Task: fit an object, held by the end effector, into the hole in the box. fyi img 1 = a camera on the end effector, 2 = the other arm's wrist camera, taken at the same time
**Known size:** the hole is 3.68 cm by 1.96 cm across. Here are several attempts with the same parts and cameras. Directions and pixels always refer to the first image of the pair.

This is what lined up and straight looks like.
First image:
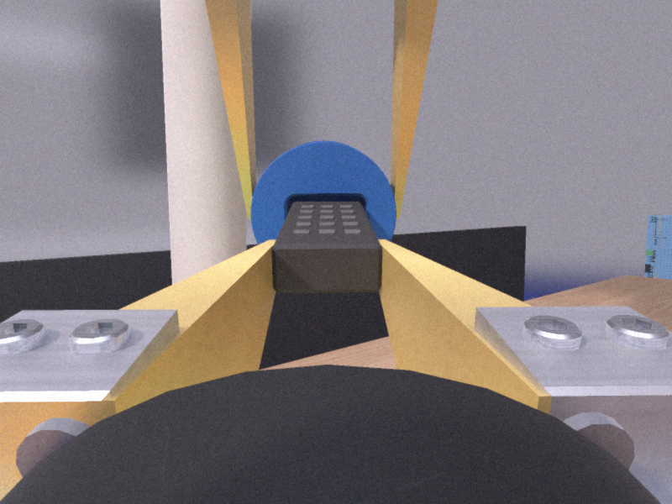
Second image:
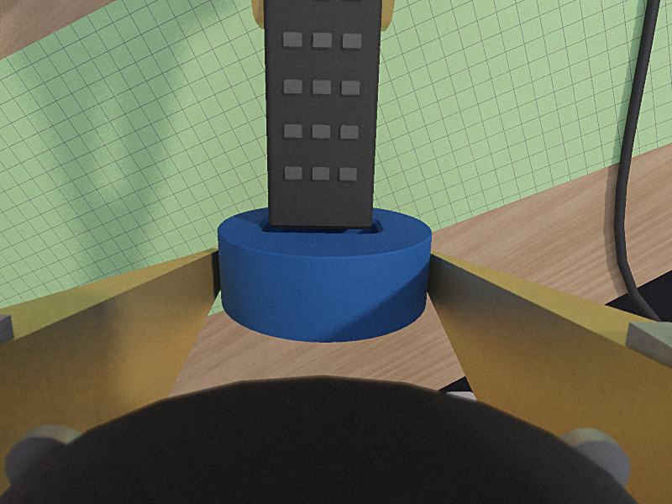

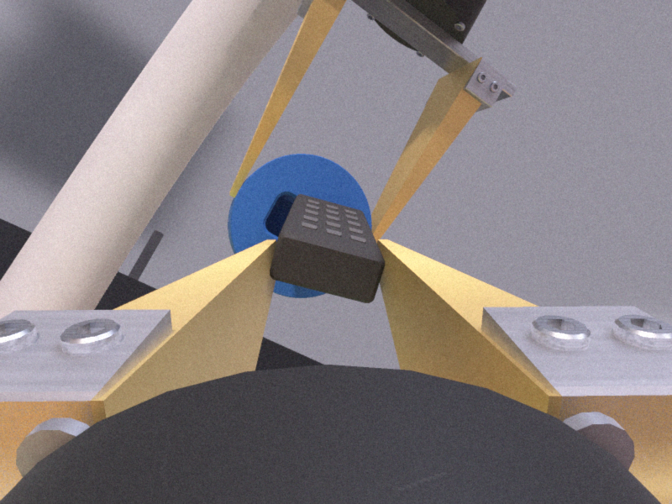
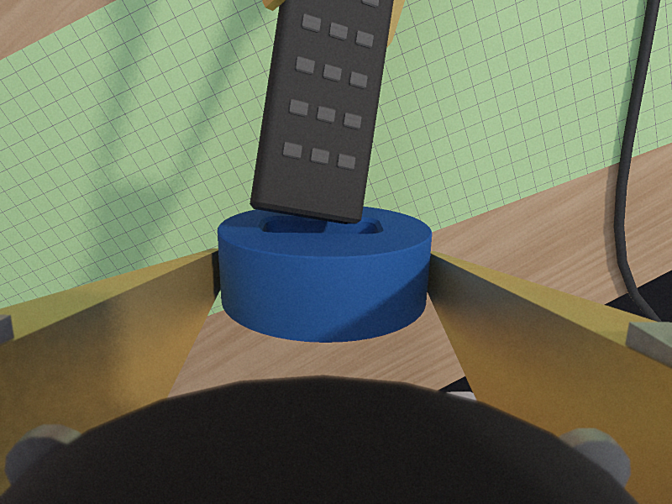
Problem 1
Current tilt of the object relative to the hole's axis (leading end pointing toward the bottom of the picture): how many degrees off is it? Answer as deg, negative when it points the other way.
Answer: -11

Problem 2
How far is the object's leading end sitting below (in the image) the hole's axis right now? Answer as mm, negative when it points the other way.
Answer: -5

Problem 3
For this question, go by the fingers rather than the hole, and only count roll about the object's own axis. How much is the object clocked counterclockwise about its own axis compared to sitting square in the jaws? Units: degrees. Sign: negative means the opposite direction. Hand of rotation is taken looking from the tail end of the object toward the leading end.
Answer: -16
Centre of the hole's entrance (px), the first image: [306, 228]
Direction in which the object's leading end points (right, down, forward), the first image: [-0.01, -0.25, 0.97]

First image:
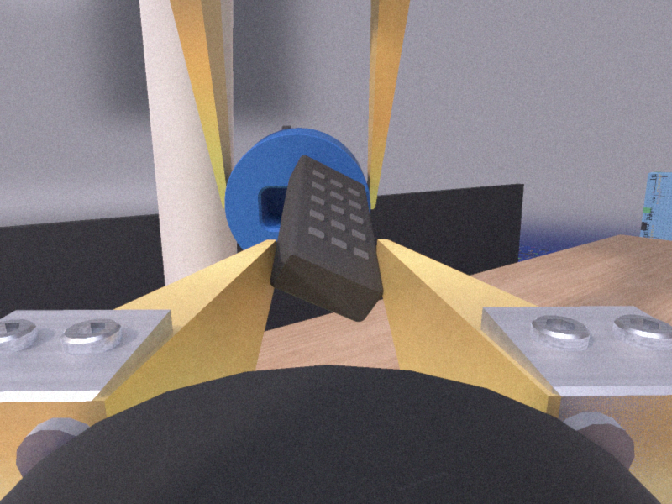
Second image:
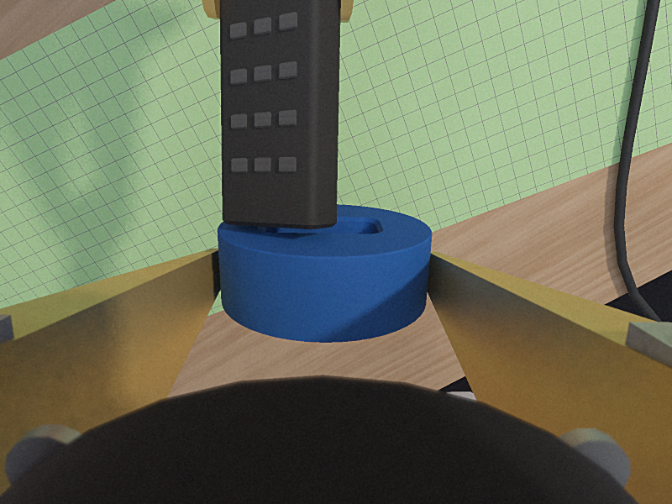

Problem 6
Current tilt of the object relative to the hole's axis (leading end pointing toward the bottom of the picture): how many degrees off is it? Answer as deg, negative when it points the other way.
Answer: -10

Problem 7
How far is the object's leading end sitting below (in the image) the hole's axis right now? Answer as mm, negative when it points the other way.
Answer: -13

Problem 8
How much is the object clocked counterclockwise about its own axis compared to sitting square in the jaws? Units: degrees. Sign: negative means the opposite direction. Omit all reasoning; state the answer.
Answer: -28
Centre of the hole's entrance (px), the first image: [301, 209]
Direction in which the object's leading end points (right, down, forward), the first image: [-0.01, -0.51, 0.86]

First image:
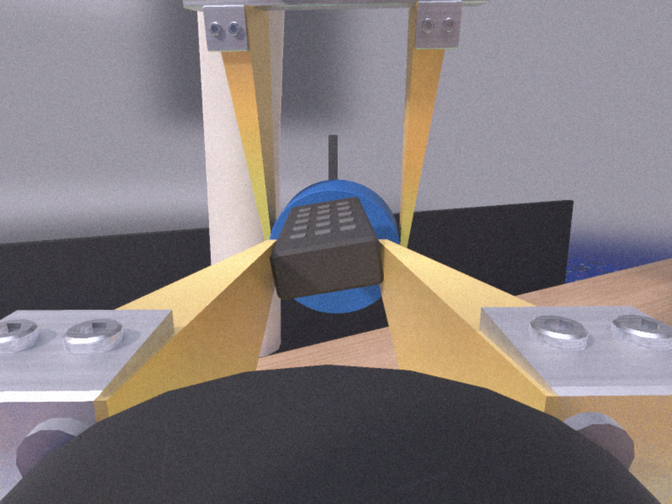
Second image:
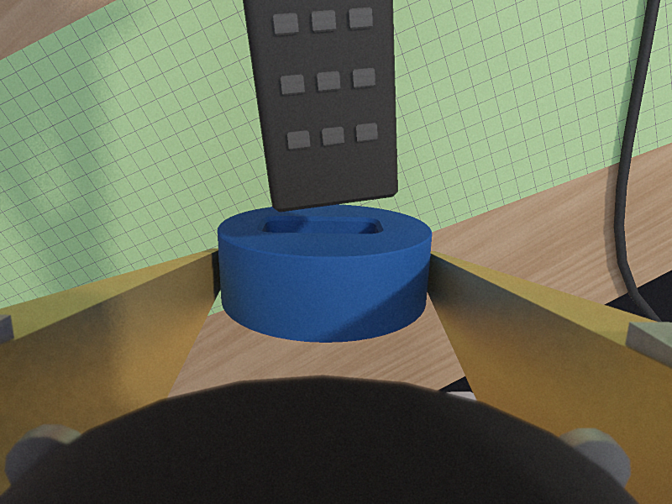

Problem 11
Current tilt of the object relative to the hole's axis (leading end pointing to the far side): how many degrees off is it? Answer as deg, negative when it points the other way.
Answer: 7

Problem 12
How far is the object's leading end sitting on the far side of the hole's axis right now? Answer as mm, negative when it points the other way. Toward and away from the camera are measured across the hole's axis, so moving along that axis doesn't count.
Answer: -22

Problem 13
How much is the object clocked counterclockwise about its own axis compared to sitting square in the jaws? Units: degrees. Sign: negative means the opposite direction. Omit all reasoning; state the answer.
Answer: 9
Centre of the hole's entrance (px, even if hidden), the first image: [336, 255]
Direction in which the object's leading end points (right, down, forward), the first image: [-0.01, -0.25, 0.97]
